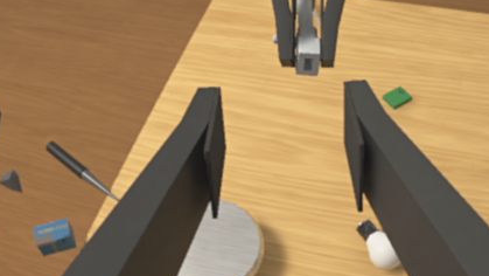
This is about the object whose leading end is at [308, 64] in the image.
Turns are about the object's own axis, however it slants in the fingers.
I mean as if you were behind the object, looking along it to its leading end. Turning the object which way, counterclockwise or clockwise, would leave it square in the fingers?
clockwise
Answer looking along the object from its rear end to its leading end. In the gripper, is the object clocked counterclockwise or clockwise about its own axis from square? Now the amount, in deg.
counterclockwise, 8.1 deg
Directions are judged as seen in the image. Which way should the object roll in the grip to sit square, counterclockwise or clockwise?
counterclockwise
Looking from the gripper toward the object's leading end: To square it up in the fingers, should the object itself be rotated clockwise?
yes
